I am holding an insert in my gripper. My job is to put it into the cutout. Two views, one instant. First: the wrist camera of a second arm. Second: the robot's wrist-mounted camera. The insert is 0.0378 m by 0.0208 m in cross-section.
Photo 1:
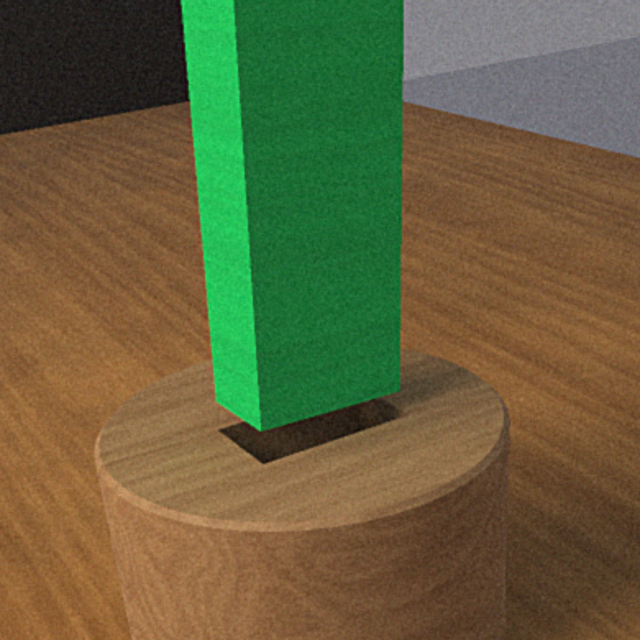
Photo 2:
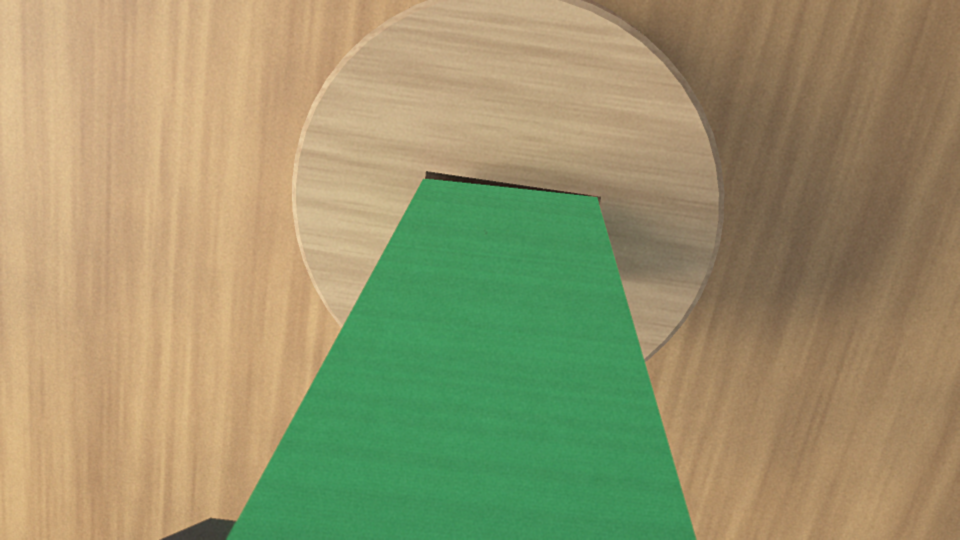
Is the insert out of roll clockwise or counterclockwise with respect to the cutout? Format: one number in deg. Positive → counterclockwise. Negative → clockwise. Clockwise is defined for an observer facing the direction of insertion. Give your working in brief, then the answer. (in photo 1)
Across its leading end, its midline runs from (237, 416) to (374, 377)
Matched to the cutout, that would run from (236, 415) to (375, 378)
So it's rolled about 2° counterclockwise
Answer: 2
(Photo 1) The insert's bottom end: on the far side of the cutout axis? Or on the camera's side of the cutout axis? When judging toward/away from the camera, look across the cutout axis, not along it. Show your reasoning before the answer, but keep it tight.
Photo 1: leading end at (308, 396), cutout at (313, 422)
Photo 2: leading end at (504, 233), cutout at (506, 231)
Let g be the gap along the axis, d the offset away from photo 1's camera, and s the offset to the right in photo 1
s ≈ -0.6 mm
In photo 1 it looks 6.1 mm out along the axis: 0.9 g + 0.43 d = 6.1
In photo 2 it looks 0.5 mm out along the axis: 0.29 g - 0.89 d + 0.35 s = 0.5
Solving: g = 6.2 mm, d = 1.2 mm
Answer: Far side
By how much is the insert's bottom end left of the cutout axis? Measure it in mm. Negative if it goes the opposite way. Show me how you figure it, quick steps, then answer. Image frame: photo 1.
Leading end at (308, 396), cutout at (313, 422)
Gap along the axis ≈ 6.2 mm
Pushed straight in, it lands at (310, 420)
Its miss has a component of 2.7 px left
Scale that way ≈ 4.23 px/mm
Offset = 2.7 / 4.23 = 0.6 mm
Answer: 0.6
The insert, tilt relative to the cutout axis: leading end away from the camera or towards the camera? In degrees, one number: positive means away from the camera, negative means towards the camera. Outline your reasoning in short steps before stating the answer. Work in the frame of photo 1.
If it were straight, the insert would be seen about 66° from end-on
It's seen about 68° from end-on
Its back end leans 68 - 66 = 2° away from the camera, so its leading end points towards the camera
Answer: -2
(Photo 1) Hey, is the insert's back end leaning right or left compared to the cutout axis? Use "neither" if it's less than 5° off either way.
neither
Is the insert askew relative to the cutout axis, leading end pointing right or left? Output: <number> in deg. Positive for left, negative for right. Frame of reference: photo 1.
2
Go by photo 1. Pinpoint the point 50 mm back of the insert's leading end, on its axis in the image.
(299, 172)
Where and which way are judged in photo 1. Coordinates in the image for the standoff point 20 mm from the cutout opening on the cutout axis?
(306, 341)
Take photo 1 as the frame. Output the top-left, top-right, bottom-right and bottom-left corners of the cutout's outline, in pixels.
(217, 429), (357, 384), (409, 414), (263, 464)
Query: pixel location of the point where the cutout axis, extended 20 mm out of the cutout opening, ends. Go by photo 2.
(498, 258)
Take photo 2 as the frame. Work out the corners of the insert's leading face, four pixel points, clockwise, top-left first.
(422, 178), (597, 197), (584, 287), (416, 268)
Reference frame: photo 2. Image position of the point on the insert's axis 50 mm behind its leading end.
(495, 320)
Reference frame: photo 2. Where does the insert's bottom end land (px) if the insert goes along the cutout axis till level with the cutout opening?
(506, 226)
